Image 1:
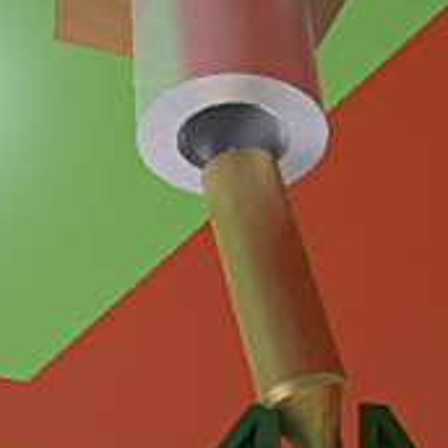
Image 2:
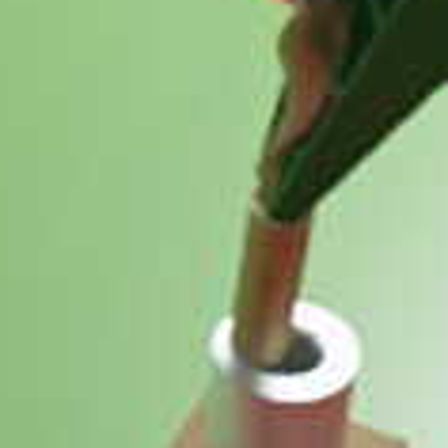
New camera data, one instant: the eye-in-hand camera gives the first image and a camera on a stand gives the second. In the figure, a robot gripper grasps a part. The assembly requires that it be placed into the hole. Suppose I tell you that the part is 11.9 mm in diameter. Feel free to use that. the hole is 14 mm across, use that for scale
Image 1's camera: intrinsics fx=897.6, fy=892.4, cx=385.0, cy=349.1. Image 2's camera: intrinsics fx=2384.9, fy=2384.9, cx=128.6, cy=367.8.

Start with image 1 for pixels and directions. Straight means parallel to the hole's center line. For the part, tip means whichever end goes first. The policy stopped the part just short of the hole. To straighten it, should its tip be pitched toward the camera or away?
Its tip should be pitched toward the camera.

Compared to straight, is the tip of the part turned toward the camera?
No

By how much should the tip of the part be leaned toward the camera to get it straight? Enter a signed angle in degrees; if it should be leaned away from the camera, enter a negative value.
2°

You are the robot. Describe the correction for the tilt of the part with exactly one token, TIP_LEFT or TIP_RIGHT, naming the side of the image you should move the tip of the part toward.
TIP_RIGHT

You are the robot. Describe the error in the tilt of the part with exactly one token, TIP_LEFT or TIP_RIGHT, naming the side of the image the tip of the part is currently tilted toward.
TIP_LEFT

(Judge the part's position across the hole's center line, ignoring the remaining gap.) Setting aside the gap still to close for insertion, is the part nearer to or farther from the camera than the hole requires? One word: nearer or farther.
farther
